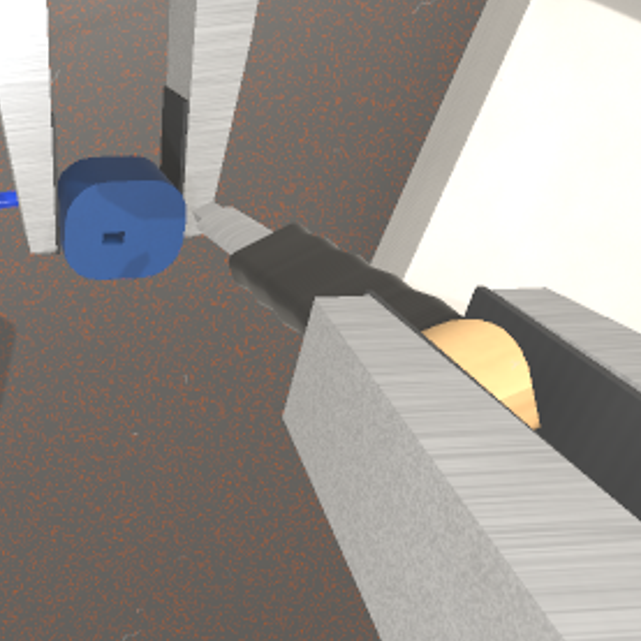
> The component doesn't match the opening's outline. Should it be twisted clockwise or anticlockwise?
clockwise
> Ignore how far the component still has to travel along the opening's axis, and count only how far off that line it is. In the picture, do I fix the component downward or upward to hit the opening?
Fix it downward in the picture.
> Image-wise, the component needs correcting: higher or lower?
Lower
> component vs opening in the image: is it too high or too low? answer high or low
high
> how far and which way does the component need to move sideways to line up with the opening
12.6 mm left
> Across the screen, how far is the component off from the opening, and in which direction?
12.6 mm to the right
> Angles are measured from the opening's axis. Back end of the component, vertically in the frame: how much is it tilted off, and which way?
8°, up
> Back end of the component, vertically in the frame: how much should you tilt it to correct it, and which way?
8°, down
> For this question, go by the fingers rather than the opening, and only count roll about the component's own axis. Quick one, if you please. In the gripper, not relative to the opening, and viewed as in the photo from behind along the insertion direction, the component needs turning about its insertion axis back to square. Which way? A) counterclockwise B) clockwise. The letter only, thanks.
B
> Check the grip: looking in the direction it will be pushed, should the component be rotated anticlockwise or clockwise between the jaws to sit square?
It should be rotated clockwise between the jaws.
